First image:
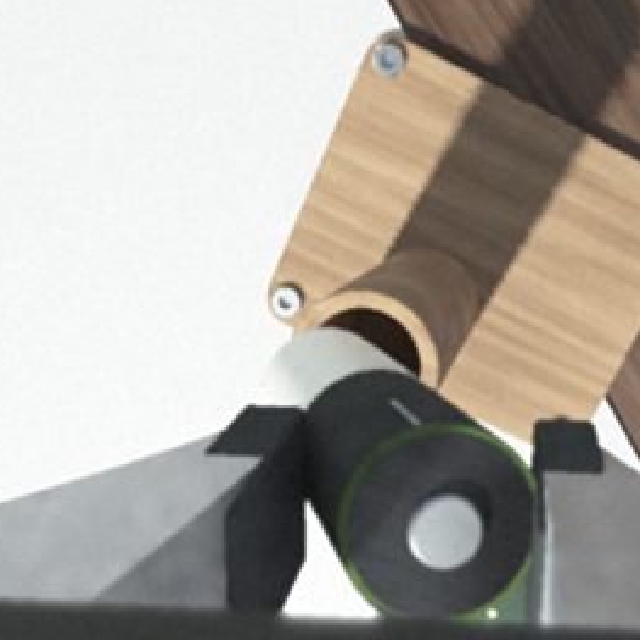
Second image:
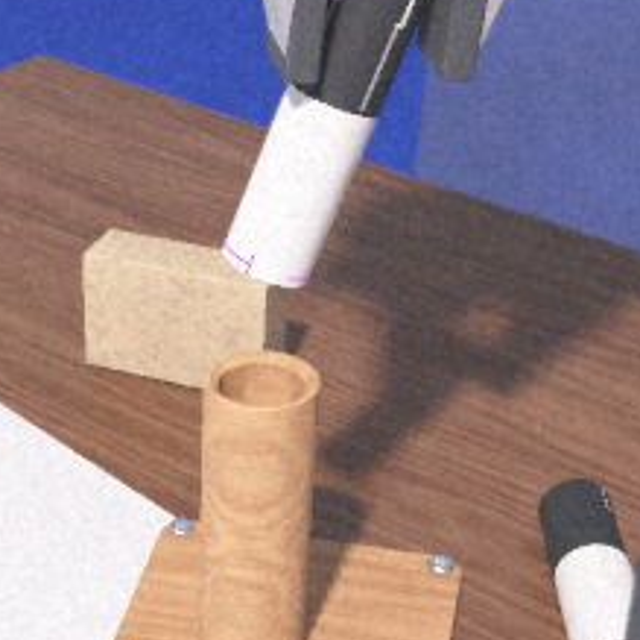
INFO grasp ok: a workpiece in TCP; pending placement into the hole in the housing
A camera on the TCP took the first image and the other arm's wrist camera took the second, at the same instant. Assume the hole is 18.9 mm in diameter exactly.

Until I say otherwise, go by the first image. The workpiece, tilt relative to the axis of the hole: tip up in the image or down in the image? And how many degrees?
down, 1°

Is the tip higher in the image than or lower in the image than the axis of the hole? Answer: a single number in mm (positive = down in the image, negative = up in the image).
-1.1

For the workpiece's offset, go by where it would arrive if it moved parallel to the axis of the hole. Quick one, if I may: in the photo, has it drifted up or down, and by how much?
Up, 1.1 mm

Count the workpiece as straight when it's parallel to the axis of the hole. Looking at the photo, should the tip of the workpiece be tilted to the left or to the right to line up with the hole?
To the right.

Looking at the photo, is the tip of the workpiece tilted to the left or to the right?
To the left.
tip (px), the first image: (326, 393)
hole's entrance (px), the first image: (362, 367)
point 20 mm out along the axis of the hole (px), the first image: (336, 393)
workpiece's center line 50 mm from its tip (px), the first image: (405, 484)
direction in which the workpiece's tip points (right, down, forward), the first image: [-0.31, -0.25, 0.92]
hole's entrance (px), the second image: (261, 378)
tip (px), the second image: (263, 267)
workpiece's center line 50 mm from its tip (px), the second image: (364, 24)
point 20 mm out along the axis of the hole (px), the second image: (265, 293)
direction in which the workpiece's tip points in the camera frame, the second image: [-0.32, 0.79, 0.52]
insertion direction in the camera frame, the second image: [0.03, 0.78, 0.62]
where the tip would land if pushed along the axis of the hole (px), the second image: (259, 376)
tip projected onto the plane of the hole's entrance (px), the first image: (360, 360)

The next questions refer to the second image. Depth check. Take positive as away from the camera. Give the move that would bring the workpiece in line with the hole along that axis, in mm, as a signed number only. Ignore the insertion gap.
-0.9

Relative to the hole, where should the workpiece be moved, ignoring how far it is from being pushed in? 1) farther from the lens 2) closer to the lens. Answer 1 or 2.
2

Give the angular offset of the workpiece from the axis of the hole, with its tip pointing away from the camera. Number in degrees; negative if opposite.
-7
